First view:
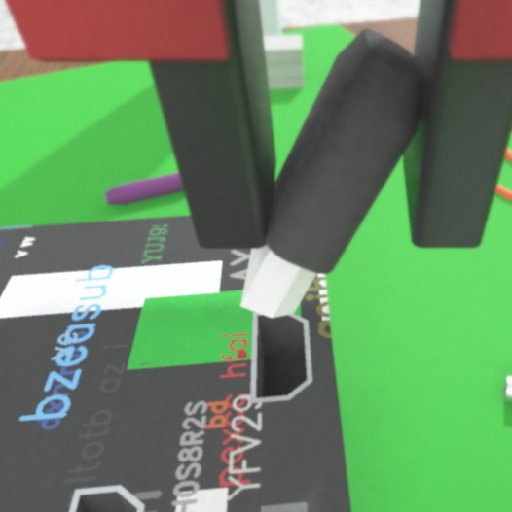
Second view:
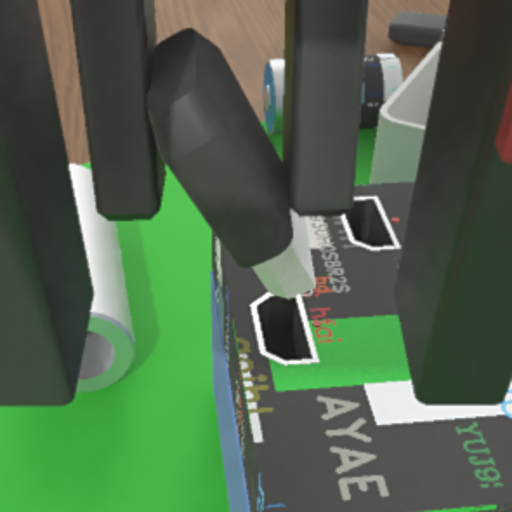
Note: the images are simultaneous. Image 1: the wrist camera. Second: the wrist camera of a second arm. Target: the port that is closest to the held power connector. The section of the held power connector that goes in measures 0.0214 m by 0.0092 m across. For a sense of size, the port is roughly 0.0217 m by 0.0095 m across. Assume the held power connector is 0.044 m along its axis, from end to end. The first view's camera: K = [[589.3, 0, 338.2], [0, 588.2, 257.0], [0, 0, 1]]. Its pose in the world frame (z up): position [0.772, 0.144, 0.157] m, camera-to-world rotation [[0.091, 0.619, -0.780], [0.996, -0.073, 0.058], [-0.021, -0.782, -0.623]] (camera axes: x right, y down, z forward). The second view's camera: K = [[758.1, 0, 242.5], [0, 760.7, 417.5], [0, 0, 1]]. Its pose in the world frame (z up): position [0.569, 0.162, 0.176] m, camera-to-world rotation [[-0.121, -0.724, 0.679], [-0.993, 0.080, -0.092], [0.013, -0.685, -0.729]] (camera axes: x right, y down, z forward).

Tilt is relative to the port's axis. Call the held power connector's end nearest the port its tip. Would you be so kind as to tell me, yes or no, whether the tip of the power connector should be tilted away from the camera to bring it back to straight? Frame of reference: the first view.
Yes
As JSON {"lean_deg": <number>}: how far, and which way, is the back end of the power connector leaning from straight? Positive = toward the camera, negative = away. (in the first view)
{"lean_deg": -2}
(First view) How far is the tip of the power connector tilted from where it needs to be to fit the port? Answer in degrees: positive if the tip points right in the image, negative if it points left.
-29°
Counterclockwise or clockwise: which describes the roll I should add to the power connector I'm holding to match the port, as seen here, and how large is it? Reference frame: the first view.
Counterclockwise, 5°.
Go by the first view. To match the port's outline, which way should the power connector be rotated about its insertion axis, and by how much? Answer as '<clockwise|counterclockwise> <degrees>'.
counterclockwise 5
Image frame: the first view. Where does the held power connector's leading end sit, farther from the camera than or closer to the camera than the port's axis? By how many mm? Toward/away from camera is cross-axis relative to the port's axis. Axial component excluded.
Farther, 1 mm
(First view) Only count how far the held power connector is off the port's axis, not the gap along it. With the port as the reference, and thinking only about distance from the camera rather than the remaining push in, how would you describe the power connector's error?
Further from the camera than the target
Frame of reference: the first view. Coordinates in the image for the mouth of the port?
(281, 351)
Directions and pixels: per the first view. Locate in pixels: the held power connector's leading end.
(271, 279)
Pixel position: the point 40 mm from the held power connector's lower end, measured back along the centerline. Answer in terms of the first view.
(380, 77)
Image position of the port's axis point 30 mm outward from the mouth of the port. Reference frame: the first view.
(266, 227)
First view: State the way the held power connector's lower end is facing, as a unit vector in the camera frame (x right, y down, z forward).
[-0.45, 0.76, 0.47]
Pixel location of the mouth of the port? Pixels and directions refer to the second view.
(282, 326)
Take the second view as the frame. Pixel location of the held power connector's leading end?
(289, 259)
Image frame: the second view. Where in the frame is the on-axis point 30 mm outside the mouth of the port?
(290, 200)
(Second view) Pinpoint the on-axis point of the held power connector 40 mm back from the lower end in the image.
(184, 88)
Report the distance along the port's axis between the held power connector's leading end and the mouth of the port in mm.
18 mm
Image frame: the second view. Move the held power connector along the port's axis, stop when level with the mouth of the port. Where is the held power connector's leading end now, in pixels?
(284, 329)
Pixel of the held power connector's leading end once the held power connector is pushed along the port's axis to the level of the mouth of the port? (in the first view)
(279, 348)
